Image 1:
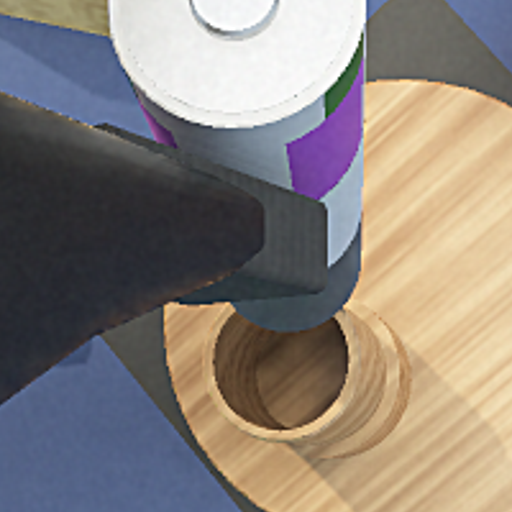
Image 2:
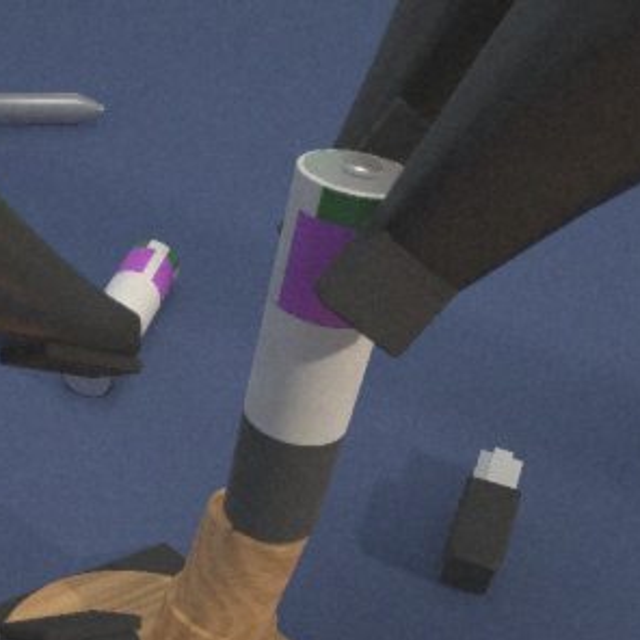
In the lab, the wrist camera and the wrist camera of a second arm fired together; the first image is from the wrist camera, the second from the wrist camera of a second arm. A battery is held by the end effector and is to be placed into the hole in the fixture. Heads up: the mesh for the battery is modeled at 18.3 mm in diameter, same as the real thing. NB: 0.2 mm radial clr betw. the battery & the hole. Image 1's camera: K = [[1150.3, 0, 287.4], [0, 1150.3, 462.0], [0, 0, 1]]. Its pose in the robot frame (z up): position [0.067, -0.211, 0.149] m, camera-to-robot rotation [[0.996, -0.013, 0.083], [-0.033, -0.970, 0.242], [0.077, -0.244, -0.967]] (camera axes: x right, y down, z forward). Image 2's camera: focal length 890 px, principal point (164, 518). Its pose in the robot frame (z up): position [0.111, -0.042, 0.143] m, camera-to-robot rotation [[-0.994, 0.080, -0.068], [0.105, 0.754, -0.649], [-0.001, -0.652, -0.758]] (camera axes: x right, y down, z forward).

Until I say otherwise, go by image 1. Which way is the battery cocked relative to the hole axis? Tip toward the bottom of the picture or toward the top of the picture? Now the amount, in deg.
6° down

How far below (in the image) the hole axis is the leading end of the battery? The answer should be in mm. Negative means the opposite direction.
-11.7

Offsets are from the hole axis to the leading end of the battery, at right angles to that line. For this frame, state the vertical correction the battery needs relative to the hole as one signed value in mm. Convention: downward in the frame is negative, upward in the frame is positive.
-11.7 mm

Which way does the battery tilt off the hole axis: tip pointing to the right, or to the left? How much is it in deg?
9° left

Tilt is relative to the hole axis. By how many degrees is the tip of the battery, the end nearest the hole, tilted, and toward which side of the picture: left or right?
9° to the left

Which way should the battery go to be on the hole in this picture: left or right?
left
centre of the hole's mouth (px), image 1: (280, 360)
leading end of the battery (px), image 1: (288, 261)
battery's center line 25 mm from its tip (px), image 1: (275, 194)
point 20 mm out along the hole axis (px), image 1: (240, 346)
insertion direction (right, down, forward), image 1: [0.22, 0.00, 0.97]
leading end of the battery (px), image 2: (269, 512)
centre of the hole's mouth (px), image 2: (259, 516)
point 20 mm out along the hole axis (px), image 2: (293, 434)
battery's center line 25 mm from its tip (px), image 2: (298, 403)
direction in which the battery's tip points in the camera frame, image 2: [-0.12, 0.75, 0.65]
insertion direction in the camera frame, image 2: [-0.28, 0.80, 0.53]
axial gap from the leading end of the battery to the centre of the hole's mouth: 8.5 mm
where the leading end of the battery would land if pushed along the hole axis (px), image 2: (254, 547)
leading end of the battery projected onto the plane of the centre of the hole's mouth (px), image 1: (302, 272)

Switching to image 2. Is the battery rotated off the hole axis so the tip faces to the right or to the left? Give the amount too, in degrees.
6° right

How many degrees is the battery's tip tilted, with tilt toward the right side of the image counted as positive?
6°
